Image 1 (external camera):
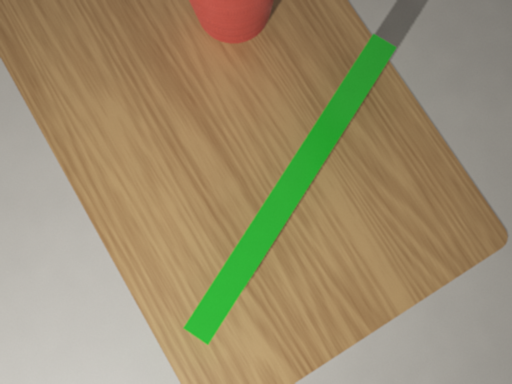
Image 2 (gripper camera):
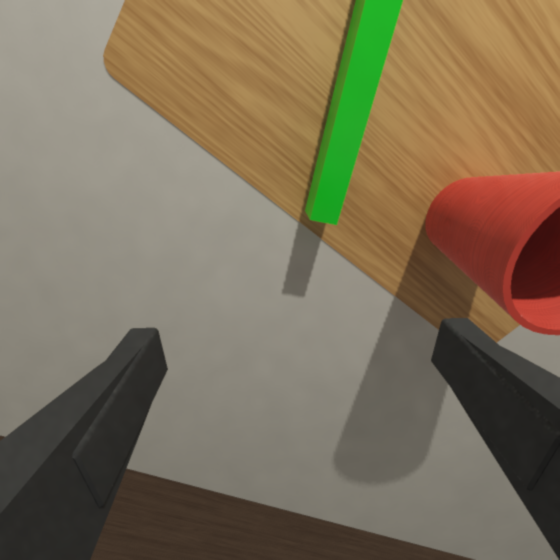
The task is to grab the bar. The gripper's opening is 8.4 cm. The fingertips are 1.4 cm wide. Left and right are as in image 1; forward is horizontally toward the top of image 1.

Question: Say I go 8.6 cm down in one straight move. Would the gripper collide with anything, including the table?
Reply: No
